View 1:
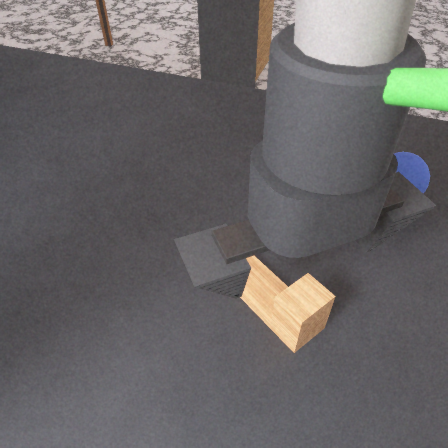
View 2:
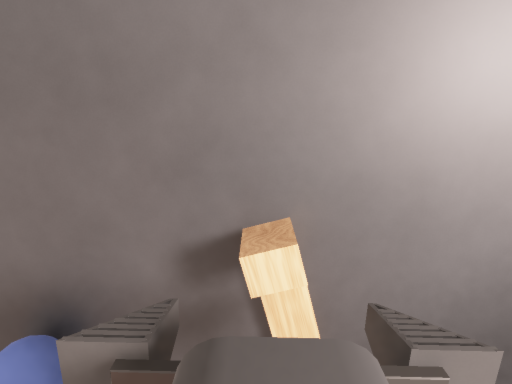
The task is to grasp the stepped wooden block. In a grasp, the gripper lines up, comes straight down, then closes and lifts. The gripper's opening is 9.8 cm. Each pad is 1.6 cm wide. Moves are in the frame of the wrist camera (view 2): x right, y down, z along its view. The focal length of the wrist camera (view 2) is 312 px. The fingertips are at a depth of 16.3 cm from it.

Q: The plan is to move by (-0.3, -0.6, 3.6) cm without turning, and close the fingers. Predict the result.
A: It's held firmly, and lifts cleanly.
